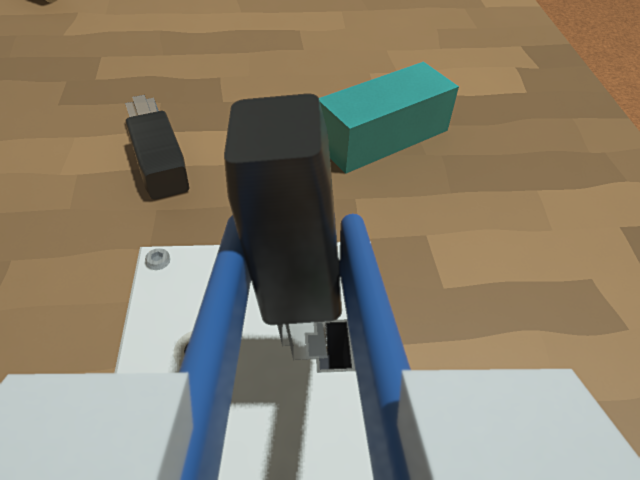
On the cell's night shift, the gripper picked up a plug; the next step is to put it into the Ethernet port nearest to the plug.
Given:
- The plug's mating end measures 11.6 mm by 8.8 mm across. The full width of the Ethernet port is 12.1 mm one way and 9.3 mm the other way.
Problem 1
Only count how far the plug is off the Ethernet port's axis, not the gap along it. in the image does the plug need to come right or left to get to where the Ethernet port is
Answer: right

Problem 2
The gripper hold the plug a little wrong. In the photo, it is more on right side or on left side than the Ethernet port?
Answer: Left side

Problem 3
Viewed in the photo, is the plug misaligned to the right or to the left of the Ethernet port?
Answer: Left

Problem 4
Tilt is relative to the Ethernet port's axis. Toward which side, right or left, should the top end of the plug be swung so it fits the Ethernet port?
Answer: right

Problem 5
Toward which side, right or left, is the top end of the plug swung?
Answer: left

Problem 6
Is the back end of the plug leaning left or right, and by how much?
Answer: Left, 7°

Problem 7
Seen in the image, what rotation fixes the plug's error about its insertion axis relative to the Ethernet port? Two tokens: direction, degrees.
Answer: anticlockwise 2

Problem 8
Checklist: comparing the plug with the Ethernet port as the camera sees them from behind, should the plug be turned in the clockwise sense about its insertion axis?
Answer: No

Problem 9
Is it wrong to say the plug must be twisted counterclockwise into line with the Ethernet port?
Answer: No

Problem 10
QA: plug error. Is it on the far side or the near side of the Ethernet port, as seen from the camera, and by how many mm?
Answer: Near side, 6.2 mm

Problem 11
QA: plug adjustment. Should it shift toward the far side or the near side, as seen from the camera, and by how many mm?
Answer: Far side, 6.2 mm
